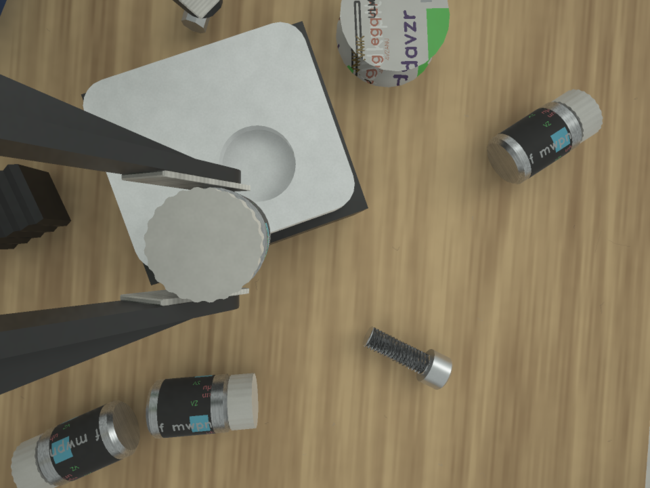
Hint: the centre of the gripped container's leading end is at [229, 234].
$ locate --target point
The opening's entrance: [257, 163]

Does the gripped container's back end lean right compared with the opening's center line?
yes
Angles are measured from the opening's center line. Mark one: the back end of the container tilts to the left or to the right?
right
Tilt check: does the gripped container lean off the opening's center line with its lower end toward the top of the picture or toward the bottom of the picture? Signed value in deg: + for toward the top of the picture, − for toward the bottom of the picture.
3.5
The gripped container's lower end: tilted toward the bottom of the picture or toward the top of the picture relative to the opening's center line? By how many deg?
3.5 degrees up
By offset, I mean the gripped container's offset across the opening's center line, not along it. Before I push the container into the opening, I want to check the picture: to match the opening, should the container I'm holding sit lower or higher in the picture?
higher
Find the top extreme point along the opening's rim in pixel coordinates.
[257, 125]
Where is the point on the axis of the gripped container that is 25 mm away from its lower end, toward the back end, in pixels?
[219, 238]
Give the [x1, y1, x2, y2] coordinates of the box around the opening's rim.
[219, 125, 295, 201]
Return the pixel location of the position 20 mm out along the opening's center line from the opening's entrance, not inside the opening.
[251, 153]
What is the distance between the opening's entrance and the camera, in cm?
18.0 cm
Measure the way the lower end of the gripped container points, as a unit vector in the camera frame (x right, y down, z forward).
[-0.10, -0.07, 0.99]
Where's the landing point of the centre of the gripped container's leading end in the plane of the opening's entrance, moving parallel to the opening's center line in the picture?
[238, 235]
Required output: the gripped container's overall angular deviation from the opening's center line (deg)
4.3
